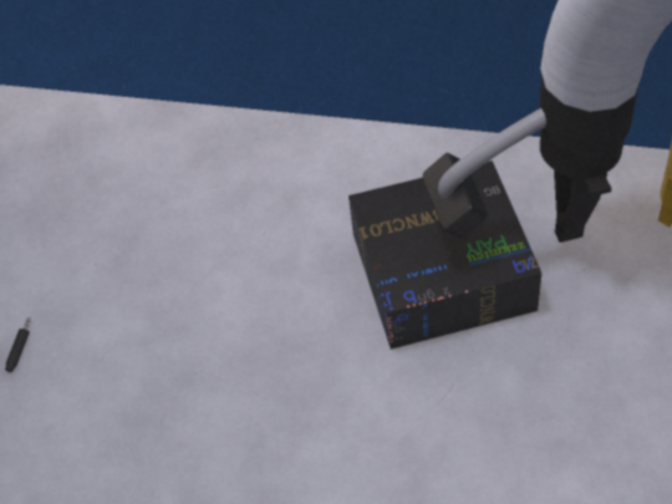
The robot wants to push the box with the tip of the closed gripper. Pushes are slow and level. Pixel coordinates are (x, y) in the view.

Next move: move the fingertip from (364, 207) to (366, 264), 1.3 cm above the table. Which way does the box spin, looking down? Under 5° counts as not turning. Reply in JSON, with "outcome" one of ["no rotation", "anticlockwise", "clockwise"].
{"outcome": "anticlockwise"}
